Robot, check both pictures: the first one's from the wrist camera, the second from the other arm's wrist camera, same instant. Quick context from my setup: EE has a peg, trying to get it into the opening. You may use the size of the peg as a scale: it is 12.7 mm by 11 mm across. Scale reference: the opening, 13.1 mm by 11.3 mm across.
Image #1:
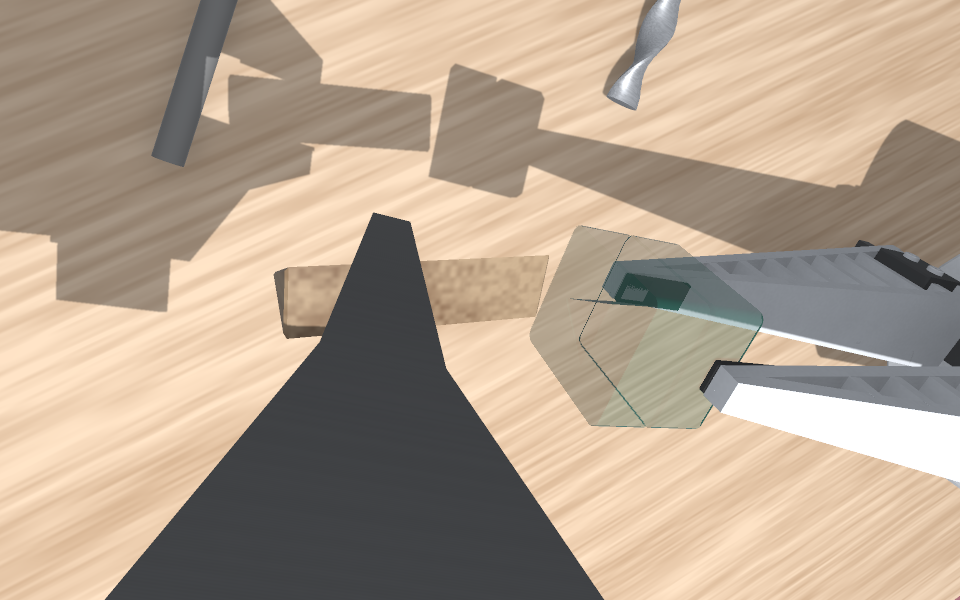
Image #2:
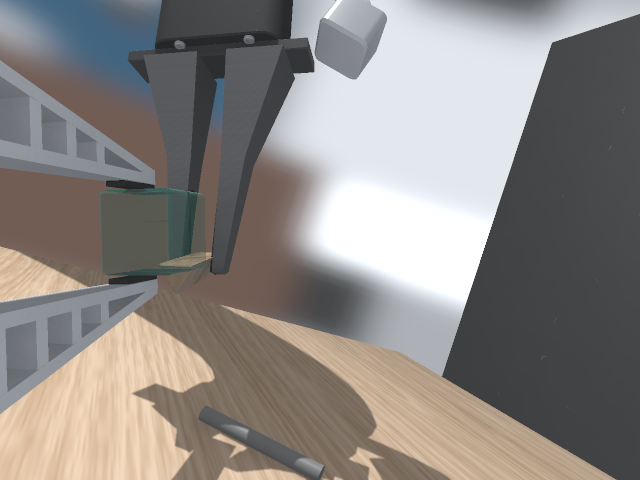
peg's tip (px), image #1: [534, 277]
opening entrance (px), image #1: [585, 321]
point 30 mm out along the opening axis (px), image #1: [423, 303]
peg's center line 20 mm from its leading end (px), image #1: [434, 283]
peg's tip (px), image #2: [175, 274]
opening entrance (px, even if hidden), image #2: [173, 231]
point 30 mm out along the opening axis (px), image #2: [209, 231]
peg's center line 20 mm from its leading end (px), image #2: [192, 267]
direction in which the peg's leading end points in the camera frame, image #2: [-0.03, 0.07, -1.00]
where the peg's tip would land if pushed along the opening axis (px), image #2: [172, 275]
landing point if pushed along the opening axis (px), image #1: [544, 278]

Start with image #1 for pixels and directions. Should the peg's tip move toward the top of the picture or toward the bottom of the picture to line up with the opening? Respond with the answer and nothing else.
down

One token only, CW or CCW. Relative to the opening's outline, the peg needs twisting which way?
CW

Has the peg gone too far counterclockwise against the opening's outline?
Yes

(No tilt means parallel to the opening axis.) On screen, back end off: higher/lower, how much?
Lower, 10°

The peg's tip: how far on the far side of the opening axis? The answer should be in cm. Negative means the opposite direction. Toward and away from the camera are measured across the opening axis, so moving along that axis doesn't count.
+1.43

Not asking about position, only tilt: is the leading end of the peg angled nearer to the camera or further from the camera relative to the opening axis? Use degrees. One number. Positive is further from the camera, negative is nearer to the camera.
-2

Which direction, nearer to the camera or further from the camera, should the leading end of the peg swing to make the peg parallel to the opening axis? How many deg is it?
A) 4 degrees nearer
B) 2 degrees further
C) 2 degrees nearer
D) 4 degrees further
B

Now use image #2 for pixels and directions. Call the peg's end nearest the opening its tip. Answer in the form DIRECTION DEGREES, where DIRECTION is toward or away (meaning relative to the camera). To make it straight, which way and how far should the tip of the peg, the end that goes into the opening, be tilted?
away 10

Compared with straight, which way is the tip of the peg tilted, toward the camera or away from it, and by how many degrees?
Toward the camera, 10°
